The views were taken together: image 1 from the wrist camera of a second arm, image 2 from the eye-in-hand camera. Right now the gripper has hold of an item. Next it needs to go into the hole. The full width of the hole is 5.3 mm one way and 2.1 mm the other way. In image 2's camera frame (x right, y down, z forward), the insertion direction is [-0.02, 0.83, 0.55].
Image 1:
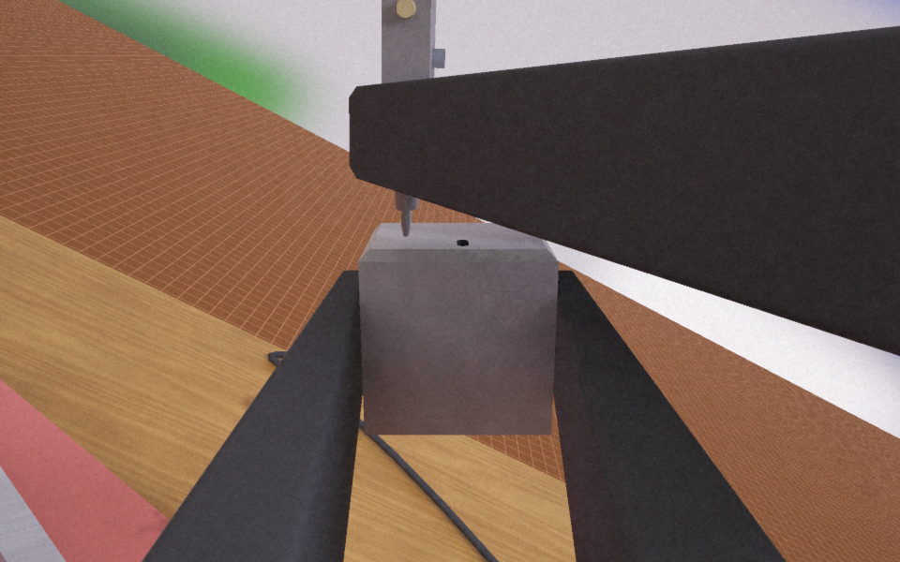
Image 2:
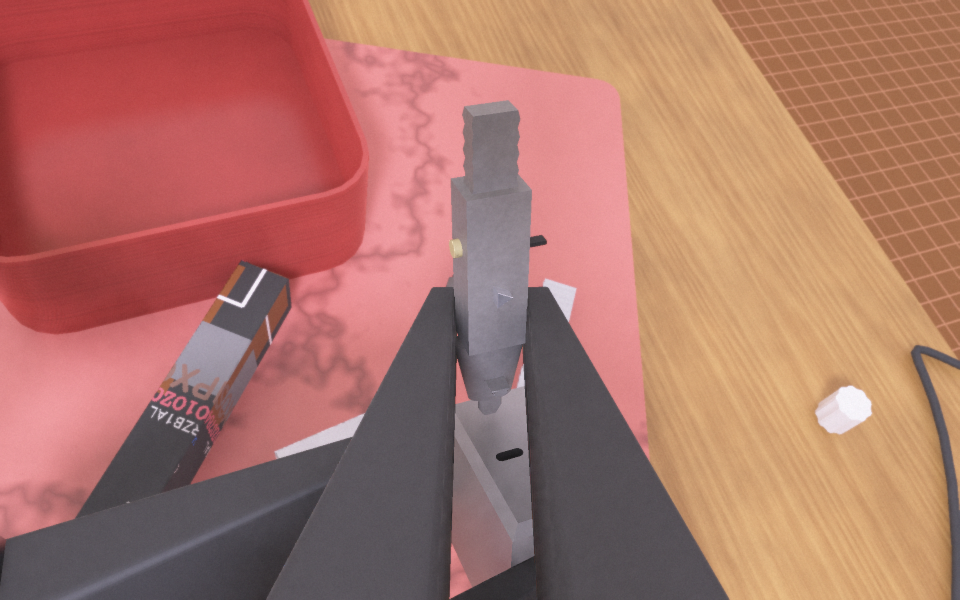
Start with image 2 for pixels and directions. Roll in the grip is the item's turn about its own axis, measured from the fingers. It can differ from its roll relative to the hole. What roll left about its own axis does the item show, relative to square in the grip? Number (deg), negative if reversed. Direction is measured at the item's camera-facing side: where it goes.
-19

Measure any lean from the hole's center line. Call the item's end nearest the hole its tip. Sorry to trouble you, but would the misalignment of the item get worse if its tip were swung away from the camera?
Yes

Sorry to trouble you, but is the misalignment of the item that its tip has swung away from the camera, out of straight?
Yes

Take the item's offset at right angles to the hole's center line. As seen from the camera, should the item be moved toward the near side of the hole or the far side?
near

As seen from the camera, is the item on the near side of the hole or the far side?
far

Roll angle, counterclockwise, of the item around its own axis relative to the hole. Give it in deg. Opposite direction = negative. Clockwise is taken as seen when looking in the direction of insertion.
-3

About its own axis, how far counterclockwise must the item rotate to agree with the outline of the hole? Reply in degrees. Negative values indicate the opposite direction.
3

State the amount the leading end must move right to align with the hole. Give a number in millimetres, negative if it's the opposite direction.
4.0
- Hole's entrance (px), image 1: (462, 242)
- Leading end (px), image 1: (406, 234)
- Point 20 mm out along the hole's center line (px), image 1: (463, 130)
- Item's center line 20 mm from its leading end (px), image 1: (408, 122)
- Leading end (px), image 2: (489, 412)
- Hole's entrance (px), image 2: (509, 454)
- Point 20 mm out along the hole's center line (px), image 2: (514, 367)
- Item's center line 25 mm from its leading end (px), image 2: (490, 307)
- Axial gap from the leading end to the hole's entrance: 1.4 mm
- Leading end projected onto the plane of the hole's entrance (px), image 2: (489, 418)
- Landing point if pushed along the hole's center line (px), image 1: (406, 242)
